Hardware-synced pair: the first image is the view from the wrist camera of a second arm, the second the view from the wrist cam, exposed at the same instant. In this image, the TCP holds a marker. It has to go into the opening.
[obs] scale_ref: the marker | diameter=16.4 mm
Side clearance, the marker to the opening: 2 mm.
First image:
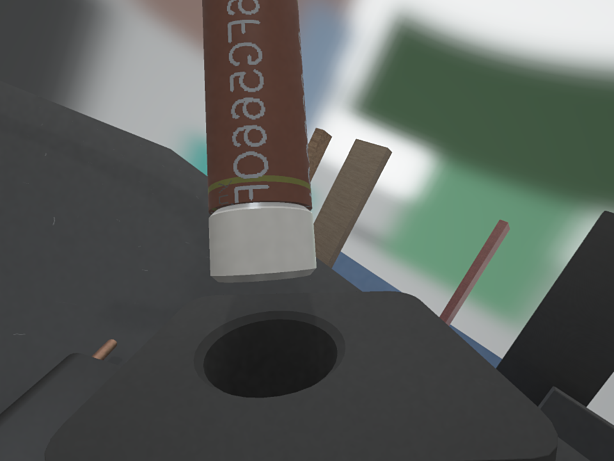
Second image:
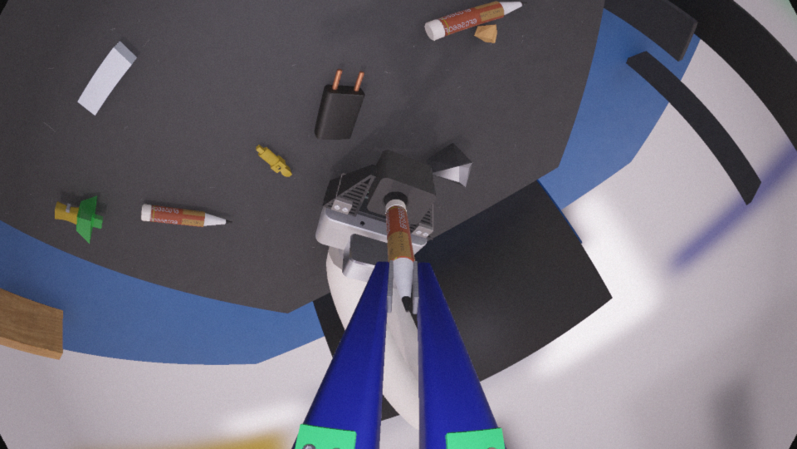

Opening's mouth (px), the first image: [272, 342]
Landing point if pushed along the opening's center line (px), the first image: [267, 335]
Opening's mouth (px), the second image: [395, 201]
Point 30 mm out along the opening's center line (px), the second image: [395, 228]
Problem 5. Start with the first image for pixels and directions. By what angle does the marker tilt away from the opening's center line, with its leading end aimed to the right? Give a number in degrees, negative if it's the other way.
+1
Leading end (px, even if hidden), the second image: [395, 207]
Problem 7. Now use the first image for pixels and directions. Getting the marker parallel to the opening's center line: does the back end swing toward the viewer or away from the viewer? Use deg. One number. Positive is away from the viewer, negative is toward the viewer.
-14
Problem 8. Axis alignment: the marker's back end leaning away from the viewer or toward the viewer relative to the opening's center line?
Away
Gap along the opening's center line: 10 mm
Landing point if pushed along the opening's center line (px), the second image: [395, 199]
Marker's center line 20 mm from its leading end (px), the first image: [259, 156]
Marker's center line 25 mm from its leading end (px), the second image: [397, 224]
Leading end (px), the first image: [265, 277]
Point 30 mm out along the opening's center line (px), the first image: [264, 144]
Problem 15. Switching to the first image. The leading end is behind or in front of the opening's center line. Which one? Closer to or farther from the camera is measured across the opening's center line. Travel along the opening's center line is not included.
Behind
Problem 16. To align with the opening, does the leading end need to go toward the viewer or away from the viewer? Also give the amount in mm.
2 mm toward
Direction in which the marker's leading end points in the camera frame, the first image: [0.07, 0.99, -0.10]
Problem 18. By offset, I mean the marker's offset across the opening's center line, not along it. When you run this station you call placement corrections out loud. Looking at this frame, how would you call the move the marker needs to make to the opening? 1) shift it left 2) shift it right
2
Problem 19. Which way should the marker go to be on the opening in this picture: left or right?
right
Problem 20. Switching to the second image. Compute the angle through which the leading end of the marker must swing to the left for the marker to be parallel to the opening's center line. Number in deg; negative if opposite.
-3
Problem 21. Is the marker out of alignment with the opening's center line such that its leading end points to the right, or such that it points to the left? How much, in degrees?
3° left
